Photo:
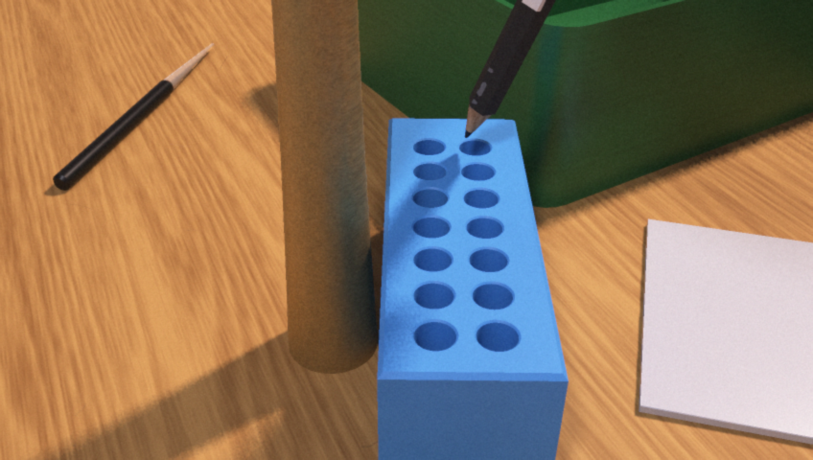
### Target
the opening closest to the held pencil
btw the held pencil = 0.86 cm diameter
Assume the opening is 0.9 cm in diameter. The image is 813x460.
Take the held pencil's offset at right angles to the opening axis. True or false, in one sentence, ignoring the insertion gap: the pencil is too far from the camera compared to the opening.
False, it is not too far from the camera.
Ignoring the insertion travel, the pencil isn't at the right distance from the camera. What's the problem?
It's too close to the camera.
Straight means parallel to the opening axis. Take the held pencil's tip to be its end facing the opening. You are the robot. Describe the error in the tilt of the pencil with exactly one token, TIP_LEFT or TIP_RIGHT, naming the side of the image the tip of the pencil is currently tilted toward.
TIP_LEFT
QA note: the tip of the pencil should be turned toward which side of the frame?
Right
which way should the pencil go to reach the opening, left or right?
right
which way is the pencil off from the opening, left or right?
left
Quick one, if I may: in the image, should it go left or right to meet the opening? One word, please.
right
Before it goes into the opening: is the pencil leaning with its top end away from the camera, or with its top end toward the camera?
toward
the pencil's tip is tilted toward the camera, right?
no
